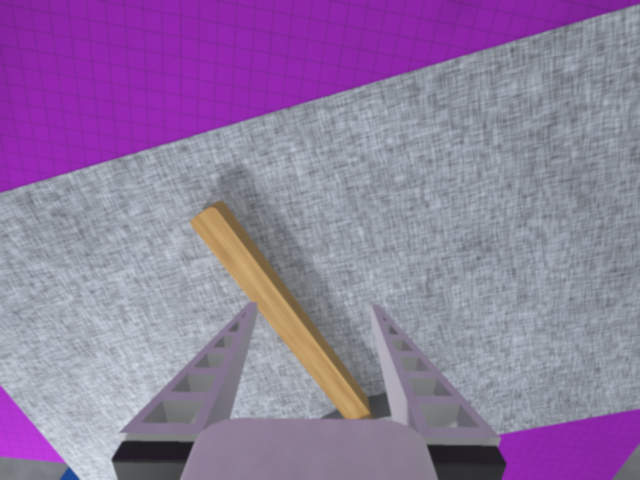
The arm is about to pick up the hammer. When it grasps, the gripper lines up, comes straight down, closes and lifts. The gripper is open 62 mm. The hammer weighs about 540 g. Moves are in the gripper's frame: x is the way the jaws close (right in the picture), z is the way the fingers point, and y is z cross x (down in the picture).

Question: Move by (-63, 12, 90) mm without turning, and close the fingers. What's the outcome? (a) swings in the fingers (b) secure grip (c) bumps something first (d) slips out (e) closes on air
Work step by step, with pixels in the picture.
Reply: Open fingertips: (202, 257) and (277, 259)
Their height above the table: 7 mm
Way in: clear.
The fingers overlap it by 14 mm from their tips.
Width at the pads: 35 mm
Once gripped, the pads press on it about 35° from head-on.
Weight: about 540 g
Center of mass: (353, 410), 192 mm horizontally from the middle of where it's gripped
That's more twist than the pads can resist.
Answer: a
